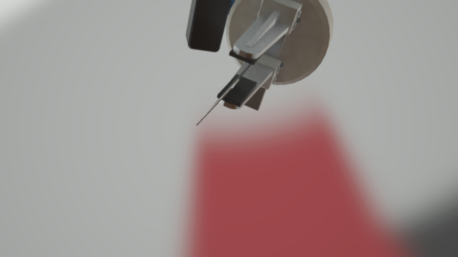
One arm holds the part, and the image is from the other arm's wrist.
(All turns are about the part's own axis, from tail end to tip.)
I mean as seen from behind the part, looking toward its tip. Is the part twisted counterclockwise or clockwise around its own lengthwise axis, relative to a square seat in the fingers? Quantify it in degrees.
23° counterclockwise
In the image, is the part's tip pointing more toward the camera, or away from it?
Toward
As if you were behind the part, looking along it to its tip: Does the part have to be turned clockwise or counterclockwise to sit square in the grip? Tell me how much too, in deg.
23° clockwise
